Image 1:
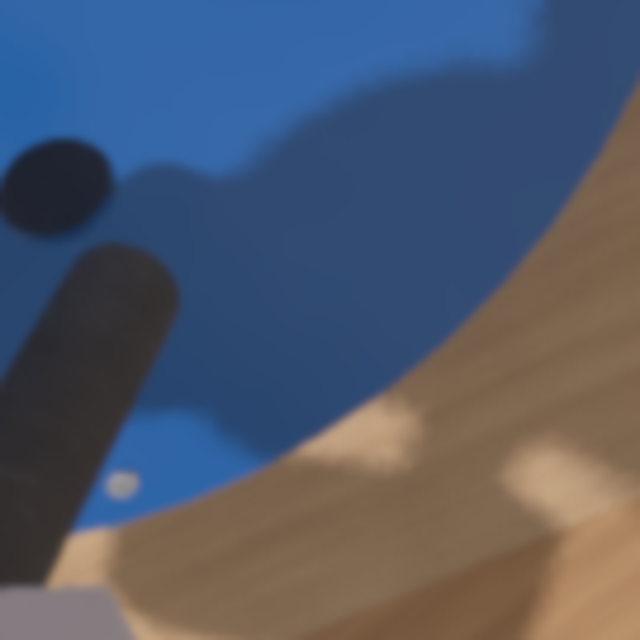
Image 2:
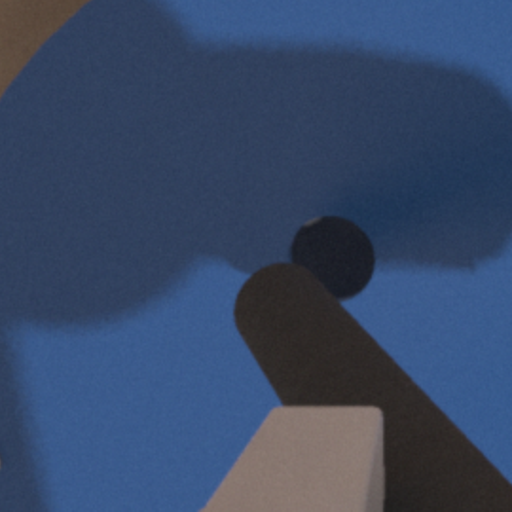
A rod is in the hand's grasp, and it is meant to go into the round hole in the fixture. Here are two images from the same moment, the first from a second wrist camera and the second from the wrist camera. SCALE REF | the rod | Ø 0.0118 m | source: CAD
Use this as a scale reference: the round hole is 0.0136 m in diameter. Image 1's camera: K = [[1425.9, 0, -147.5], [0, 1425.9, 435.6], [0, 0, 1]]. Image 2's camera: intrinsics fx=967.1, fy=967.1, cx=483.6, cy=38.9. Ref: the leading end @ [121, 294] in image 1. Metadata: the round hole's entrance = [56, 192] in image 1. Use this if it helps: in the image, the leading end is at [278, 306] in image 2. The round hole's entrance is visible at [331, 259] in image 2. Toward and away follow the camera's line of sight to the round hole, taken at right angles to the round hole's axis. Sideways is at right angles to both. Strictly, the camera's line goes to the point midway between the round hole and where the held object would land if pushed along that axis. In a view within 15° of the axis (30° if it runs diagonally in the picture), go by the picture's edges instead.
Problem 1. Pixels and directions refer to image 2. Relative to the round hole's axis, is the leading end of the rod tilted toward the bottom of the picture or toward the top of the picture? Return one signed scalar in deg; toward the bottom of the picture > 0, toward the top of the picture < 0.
-1
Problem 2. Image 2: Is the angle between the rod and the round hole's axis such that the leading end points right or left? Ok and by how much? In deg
30° left
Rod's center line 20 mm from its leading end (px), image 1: [59, 407]
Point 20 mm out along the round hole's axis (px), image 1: [98, 291]
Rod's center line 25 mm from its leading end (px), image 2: [336, 381]
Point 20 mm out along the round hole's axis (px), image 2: [296, 304]
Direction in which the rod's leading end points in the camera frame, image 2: [-0.44, -0.08, 0.90]
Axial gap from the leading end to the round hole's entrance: 21 mm
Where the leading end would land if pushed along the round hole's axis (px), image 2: [317, 259]
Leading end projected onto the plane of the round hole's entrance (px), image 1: [75, 190]
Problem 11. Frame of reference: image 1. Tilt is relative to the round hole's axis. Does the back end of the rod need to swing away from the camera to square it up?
Yes
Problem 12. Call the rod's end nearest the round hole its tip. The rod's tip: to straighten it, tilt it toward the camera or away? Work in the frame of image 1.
Toward, by 14°.
